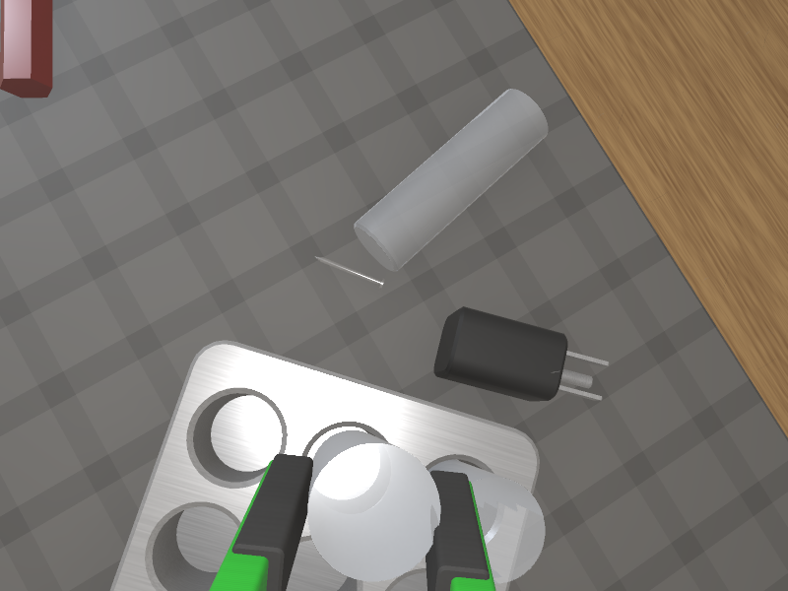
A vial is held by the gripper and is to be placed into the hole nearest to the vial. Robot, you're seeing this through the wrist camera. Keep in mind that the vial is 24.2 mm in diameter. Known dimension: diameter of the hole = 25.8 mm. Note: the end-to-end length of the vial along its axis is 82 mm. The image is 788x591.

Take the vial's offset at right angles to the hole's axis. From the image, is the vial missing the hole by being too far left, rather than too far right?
No
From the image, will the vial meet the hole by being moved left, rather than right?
Yes
